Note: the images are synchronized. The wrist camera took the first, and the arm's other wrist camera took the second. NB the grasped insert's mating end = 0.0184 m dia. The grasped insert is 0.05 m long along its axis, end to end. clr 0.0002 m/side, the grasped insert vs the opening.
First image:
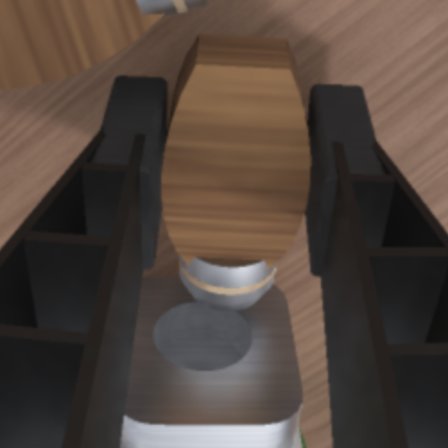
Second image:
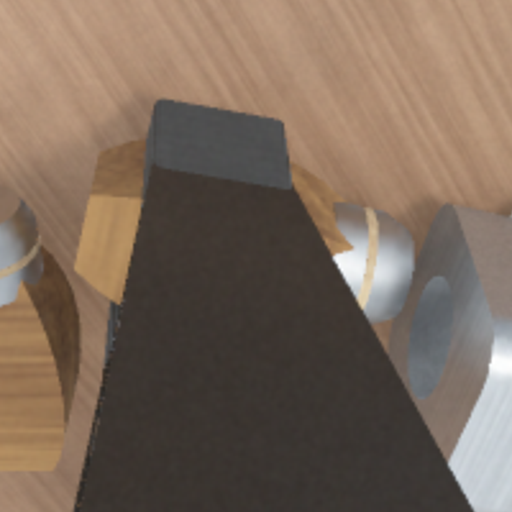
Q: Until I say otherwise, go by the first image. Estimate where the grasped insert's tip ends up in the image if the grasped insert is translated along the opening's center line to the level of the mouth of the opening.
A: (224, 305)

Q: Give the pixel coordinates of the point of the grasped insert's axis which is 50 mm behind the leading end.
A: (242, 52)

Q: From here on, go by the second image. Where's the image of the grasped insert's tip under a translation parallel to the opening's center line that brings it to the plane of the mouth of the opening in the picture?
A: (429, 280)

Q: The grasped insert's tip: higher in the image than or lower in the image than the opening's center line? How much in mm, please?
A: higher, 8.5 mm

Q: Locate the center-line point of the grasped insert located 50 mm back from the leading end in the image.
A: (87, 210)

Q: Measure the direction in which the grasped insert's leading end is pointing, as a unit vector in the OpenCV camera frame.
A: [0.98, 0.21, 0.07]

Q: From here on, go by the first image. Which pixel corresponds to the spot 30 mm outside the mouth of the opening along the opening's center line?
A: (211, 207)

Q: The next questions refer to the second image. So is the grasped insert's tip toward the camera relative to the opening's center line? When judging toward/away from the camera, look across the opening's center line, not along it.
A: no

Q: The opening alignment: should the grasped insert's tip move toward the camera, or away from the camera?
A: toward

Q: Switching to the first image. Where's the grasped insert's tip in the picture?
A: (225, 285)

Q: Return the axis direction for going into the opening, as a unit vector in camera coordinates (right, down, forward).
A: [-0.04, 0.90, 0.43]

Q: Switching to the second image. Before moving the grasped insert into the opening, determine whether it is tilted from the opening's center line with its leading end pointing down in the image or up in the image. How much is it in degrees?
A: up, 1 degree

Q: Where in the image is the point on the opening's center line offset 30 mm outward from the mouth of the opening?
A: (239, 294)

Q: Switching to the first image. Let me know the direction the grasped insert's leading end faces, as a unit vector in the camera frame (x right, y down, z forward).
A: [-0.03, 0.89, 0.45]

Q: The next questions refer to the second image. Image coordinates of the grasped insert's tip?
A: (397, 272)

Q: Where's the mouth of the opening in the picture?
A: (429, 336)

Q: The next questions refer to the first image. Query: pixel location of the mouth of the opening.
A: (202, 334)

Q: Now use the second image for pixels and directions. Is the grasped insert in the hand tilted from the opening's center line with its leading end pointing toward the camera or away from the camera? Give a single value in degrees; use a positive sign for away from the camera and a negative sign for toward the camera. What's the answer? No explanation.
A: 1
